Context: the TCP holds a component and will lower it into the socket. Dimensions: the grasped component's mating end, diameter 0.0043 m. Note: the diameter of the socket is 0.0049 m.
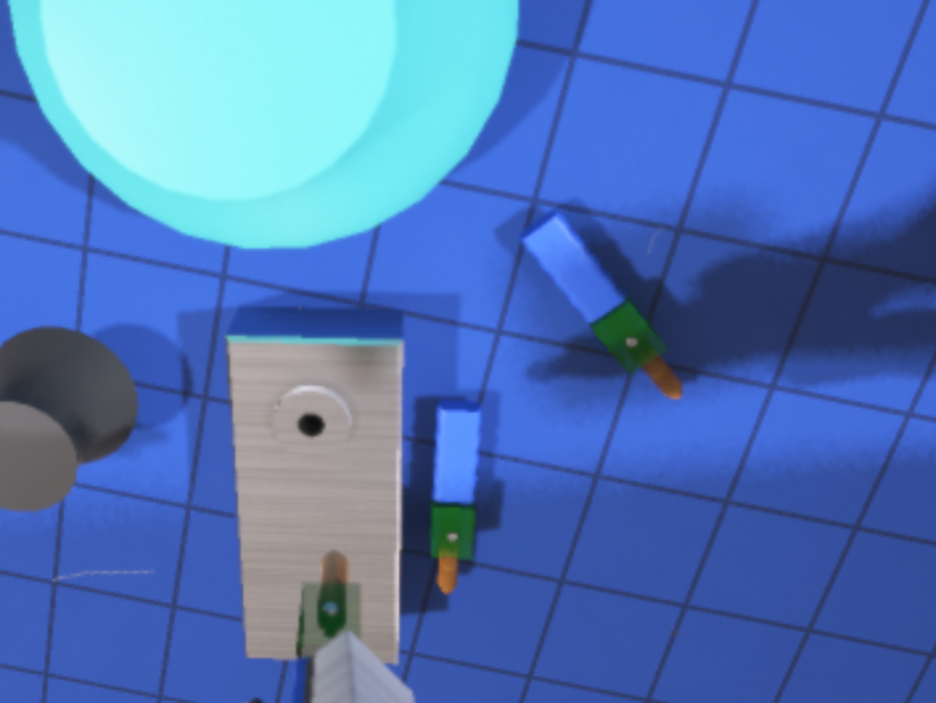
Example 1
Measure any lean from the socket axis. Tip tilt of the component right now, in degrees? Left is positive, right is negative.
+3°

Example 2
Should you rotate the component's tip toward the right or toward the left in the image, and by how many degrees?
Toward the right, 3°

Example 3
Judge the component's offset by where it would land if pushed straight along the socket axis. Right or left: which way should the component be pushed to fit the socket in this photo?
It should be pushed to the left.

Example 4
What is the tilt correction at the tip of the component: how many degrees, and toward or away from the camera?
4° toward the camera

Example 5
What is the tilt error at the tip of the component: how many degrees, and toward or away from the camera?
4° away from the camera

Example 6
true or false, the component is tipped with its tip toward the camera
false

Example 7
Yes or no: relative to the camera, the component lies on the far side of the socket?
Yes

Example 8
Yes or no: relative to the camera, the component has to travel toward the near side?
Yes
